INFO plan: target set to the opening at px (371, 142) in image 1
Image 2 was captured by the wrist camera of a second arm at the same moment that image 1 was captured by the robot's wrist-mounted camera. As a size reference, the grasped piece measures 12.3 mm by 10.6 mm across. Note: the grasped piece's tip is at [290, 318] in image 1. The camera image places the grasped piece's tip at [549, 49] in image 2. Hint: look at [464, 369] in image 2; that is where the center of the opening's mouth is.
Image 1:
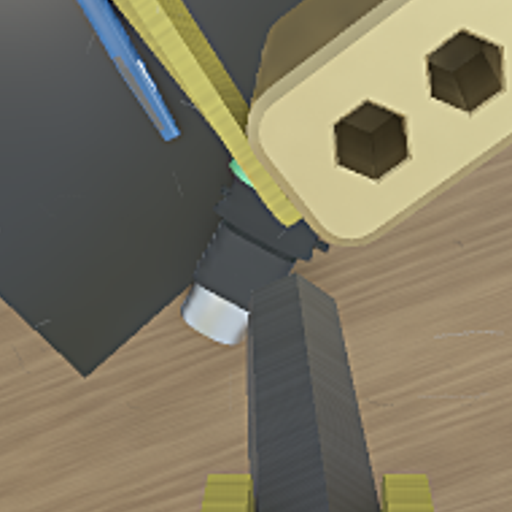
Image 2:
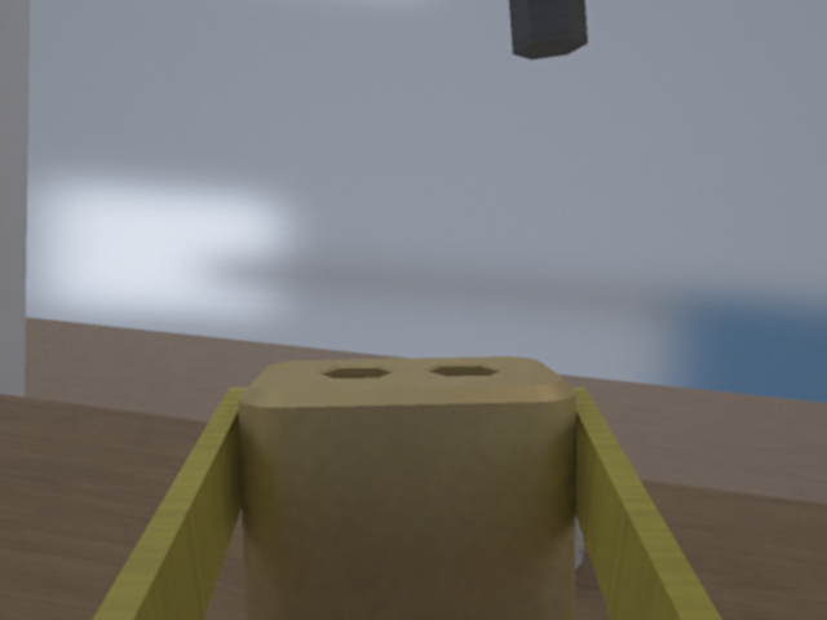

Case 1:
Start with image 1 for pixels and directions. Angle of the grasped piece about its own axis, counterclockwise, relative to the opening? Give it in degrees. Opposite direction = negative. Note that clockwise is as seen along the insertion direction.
-14
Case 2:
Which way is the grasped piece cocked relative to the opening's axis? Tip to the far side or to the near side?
far side
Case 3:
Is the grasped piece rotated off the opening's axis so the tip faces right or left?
left
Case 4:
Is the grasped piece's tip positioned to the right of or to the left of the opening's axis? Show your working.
Tip at [290, 318], opening at [371, 142]
Gap along the axis ≈ 53.4 mm
Pushed straight in, it lands at [299, 196]
Its miss has a component of 73.2 px left
Scale that way ≈ 6.24 px/mm
Offset = 73.2 / 6.24 = 11.7 mm
Answer: left
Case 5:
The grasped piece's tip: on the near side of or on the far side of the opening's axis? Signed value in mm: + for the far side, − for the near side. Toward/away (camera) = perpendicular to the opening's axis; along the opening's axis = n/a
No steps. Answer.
+8.6
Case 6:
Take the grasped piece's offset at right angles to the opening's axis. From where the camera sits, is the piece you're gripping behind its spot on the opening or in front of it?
Behind
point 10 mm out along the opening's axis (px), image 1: [373, 158]
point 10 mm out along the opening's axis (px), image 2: [463, 311]
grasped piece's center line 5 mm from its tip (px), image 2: [547, 18]
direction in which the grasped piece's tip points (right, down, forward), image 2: [0.09, 0.99, 0.08]
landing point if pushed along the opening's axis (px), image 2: [548, 367]
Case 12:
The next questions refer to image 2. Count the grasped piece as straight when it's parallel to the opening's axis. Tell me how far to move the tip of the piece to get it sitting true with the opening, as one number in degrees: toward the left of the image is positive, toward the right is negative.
4°
